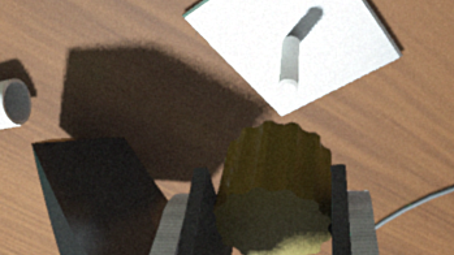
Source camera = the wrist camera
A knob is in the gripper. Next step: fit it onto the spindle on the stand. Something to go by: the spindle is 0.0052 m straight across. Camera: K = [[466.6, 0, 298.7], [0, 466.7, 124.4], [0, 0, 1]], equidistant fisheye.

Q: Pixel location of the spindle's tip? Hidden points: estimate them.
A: [288, 89]
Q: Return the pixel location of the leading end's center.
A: [279, 161]
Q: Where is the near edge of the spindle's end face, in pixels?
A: [288, 84]
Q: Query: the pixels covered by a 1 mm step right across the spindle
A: 4.2
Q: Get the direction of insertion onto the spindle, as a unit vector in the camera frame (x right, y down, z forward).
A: [0.02, -0.71, 0.70]
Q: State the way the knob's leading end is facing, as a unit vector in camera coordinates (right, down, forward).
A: [0.05, -0.63, 0.77]
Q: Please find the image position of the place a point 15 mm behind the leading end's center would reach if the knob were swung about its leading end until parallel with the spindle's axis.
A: [275, 233]
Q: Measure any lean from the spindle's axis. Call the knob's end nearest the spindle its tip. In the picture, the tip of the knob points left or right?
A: right
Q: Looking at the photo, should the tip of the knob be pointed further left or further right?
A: It should be pointed further left.
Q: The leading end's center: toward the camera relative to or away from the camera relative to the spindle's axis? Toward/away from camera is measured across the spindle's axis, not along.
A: Toward
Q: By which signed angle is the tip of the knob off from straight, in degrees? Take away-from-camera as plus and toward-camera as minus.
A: +6°
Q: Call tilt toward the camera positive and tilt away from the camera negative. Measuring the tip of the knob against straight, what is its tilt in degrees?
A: -6°
